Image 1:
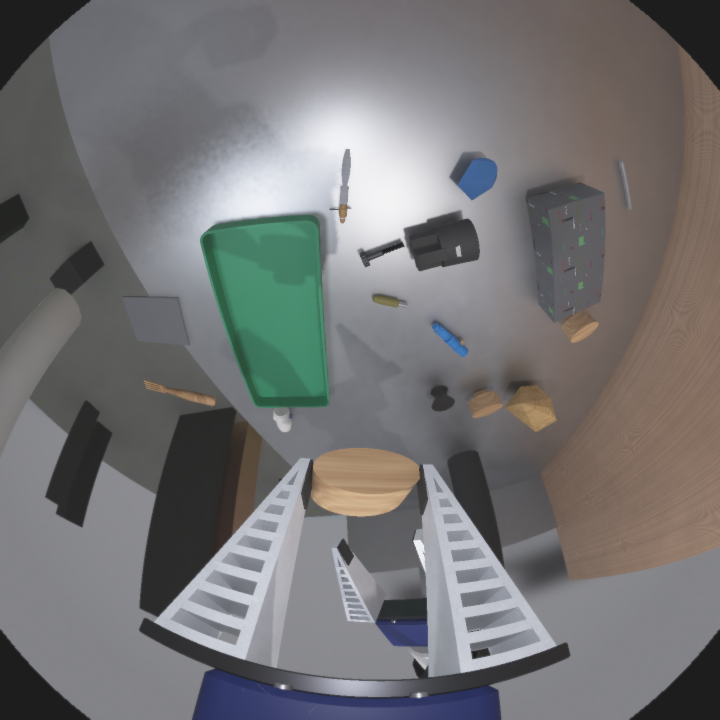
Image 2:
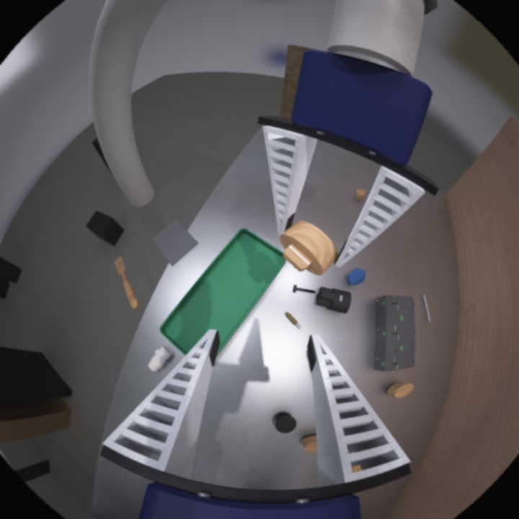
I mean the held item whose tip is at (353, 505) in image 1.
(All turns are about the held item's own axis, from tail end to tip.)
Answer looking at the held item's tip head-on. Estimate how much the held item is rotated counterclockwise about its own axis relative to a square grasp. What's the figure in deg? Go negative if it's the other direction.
-8
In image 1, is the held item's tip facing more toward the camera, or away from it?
Away
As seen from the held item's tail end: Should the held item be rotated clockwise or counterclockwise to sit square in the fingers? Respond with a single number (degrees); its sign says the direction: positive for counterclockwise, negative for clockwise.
-8
